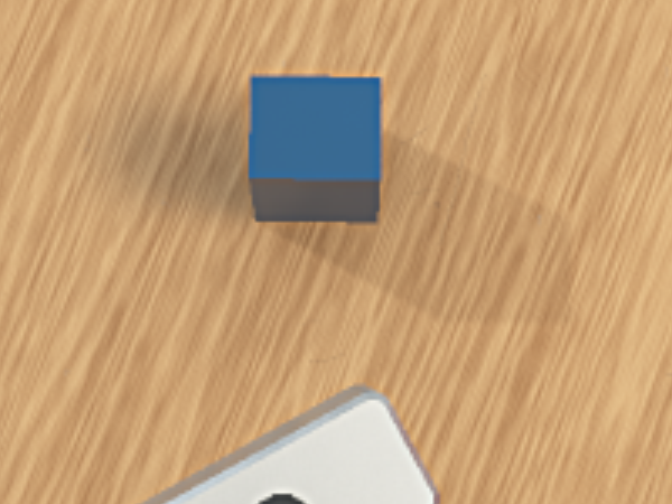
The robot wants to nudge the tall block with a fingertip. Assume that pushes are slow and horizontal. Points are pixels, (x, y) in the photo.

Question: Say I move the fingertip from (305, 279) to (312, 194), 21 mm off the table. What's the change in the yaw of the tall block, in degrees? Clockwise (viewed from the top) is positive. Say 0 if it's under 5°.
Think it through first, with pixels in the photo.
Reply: In the photo, it goes mostly up.
The center of mass is at (316, 151). Projected to the push's height, it's at (316, 159).
The push's line passes through the center of mass.
Pushing up, through the center of mass, slides it with almost no turn.
Answer: 0
